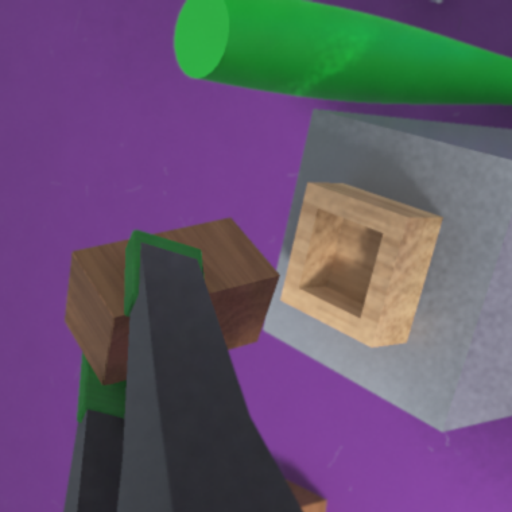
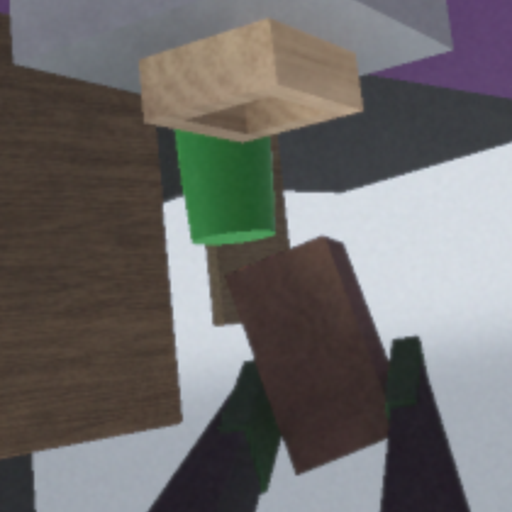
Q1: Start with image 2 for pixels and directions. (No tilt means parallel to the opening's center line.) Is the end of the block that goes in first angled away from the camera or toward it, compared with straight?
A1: away
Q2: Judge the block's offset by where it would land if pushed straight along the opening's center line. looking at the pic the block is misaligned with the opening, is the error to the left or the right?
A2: to the right
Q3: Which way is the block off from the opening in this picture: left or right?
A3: right
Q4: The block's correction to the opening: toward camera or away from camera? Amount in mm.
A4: Away from camera, 2 mm.
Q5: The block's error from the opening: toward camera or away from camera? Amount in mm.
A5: Toward camera, 2 mm.
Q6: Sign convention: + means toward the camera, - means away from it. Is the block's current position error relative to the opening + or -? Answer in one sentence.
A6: The error is +.
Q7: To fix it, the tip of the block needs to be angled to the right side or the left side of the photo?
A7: It needs to be angled to the right side.
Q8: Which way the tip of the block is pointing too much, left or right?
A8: It points too much to the left.
